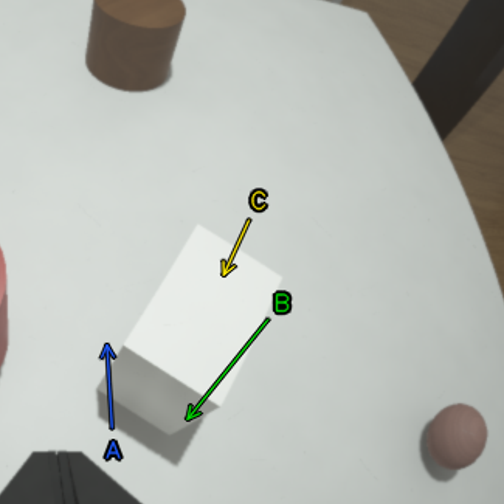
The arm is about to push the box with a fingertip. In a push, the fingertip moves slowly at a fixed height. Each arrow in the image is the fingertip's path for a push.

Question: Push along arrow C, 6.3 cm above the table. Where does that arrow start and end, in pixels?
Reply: From [249, 220] to [223, 274]

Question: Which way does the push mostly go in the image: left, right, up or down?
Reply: down

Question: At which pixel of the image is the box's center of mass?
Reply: [184, 337]

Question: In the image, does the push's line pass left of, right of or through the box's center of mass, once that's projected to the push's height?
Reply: Through it

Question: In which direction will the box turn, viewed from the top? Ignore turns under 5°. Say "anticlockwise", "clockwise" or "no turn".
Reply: no turn
